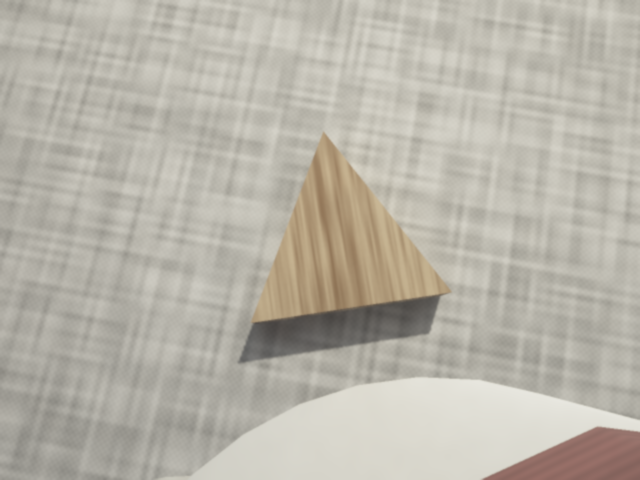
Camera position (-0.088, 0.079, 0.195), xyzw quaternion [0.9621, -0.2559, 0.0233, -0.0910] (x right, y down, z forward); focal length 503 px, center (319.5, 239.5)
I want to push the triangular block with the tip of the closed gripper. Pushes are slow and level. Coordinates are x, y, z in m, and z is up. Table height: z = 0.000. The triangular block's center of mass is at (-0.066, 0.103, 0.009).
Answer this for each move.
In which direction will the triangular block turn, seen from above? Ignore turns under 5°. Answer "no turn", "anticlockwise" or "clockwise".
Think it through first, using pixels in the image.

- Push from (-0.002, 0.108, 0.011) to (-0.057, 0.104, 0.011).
Center of mass: (341, 250)
Path: (477, 157) to (360, 234)
Looking along the push, its line passes 0.001 m right of the center of mass.
That leaves almost no lever to turn it.
Answer: no turn
